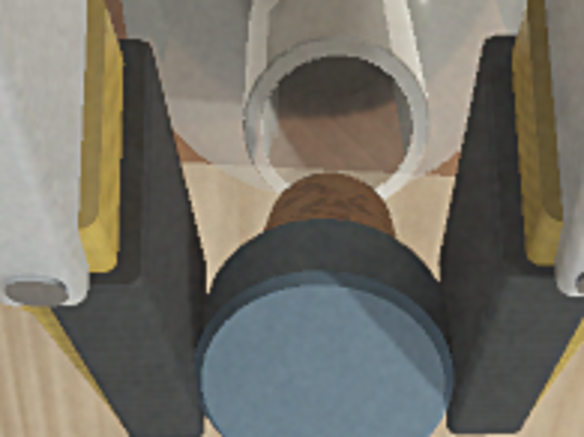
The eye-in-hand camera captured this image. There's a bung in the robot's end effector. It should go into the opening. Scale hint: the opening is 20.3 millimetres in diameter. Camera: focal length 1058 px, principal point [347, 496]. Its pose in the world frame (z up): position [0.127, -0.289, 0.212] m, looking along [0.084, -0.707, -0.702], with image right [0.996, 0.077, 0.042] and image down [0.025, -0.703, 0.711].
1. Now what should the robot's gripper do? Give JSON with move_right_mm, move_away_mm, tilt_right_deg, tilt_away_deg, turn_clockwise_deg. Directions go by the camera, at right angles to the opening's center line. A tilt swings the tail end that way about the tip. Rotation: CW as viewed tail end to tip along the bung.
{"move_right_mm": 1.7, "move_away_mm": -5.4, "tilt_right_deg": 3, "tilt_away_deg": 2, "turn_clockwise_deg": 0}
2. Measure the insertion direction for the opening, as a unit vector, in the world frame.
[0.00, 0.00, -1.00]
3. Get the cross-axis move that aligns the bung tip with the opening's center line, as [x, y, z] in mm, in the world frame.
[1.0, 5.6, 0.0]
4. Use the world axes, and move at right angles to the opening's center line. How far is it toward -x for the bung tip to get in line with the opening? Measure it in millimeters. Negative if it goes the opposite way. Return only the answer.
-1
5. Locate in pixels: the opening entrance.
[337, 131]
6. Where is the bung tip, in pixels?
[330, 230]
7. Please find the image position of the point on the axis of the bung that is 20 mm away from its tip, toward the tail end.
[326, 321]
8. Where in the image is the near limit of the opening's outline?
[332, 55]
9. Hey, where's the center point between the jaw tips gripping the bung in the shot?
[324, 345]
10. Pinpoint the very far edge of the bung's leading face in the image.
[334, 283]
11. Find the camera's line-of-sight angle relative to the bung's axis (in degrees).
29.9
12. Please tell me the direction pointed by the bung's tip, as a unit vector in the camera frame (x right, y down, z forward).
[0.01, -0.69, 0.72]
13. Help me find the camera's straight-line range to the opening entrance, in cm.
14.9 cm
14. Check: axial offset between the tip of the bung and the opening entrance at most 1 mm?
no
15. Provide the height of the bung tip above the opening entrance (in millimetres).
16
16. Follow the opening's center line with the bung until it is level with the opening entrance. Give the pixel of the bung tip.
[327, 169]
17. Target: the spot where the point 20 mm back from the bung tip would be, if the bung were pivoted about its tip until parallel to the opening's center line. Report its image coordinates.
[335, 324]
